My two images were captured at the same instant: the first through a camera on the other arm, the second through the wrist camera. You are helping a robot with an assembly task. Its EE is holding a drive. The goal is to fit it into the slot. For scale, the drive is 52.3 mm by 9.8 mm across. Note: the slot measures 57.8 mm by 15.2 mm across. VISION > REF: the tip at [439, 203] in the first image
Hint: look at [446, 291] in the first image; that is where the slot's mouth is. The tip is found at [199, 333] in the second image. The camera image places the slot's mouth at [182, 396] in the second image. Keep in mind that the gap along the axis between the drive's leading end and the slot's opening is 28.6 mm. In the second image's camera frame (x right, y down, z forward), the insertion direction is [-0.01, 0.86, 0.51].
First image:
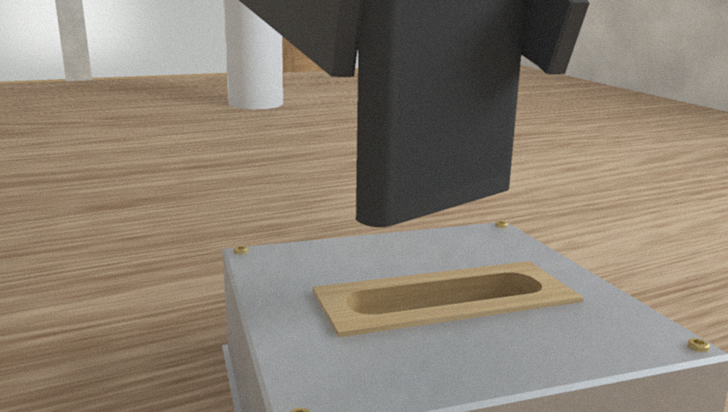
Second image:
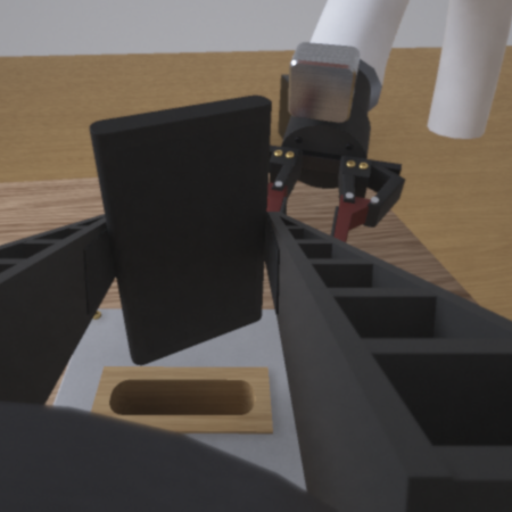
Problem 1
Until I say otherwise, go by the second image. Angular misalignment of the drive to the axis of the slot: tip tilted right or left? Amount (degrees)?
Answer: 0 deg

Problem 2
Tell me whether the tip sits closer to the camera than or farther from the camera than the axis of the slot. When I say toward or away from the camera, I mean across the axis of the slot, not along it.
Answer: Farther

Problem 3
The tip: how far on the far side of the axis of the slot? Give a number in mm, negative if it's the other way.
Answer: 6.3

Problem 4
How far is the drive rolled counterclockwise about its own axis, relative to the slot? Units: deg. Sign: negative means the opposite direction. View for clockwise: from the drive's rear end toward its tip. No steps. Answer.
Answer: 26

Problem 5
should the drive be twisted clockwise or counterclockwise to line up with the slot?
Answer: clockwise

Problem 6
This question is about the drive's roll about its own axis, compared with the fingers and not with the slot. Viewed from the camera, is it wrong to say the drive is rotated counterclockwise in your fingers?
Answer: No

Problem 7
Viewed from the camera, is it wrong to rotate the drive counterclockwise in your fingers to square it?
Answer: Yes
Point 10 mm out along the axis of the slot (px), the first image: [448, 258]
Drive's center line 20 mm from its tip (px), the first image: [443, 123]
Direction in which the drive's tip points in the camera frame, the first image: [-0.02, 0.96, 0.30]
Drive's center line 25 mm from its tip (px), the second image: [196, 284]
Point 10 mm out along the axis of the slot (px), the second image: [181, 381]
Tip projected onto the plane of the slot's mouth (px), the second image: [201, 380]
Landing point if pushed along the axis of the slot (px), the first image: [434, 306]
